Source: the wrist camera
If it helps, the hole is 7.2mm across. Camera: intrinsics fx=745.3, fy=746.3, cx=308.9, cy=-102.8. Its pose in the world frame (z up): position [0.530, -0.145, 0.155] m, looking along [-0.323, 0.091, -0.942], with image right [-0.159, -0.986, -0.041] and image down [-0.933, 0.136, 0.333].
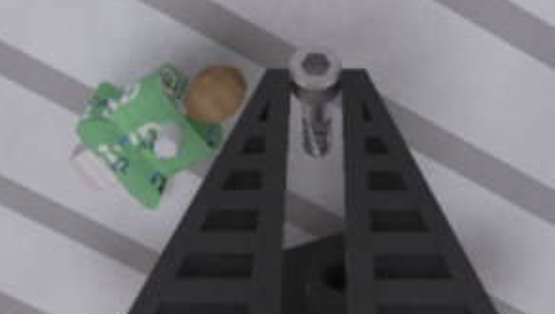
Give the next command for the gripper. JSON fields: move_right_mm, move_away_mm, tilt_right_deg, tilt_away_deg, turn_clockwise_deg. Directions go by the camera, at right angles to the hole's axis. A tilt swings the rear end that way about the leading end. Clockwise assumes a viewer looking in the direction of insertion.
{"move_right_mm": 4.1, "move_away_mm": -3.7, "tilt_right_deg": -1, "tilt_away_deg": 25, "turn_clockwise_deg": 0}
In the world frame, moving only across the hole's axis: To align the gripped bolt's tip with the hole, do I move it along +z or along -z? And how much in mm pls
4 mm +z
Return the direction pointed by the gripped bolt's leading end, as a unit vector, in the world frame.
[-0.90, 0.14, -0.42]
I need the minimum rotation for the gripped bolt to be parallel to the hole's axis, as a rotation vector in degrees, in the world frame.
[3, 24, 1]
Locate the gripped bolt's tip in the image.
(317, 144)
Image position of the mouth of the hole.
(340, 273)
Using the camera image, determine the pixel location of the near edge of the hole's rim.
(340, 287)
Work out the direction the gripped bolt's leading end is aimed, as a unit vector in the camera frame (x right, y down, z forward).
[0.02, 0.72, 0.70]
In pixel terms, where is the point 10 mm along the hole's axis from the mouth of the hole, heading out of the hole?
(339, 235)
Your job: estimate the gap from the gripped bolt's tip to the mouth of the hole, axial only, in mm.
30
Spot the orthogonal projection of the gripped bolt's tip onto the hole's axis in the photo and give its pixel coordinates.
(338, 156)
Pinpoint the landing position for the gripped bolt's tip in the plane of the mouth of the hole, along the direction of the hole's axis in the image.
(320, 259)
